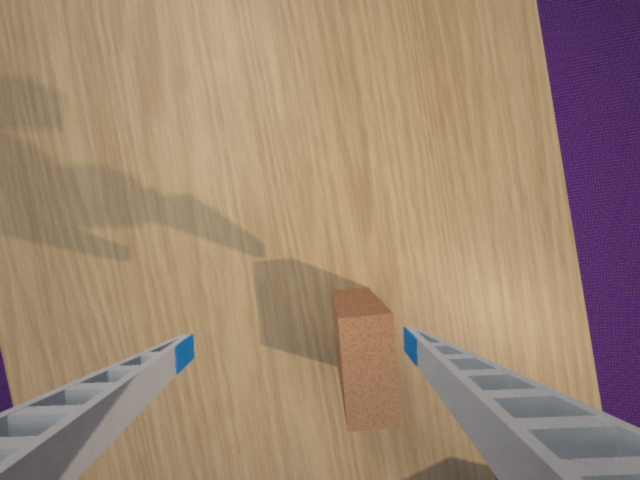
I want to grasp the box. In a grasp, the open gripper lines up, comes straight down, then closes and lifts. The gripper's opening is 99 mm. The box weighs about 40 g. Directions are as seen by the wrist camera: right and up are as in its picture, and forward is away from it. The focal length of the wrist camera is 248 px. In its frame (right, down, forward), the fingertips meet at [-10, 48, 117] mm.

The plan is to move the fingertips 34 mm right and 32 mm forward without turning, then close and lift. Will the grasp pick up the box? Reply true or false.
true

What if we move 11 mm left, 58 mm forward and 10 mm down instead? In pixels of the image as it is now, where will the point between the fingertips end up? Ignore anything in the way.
[290, 323]

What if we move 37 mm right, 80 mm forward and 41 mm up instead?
[354, 249]
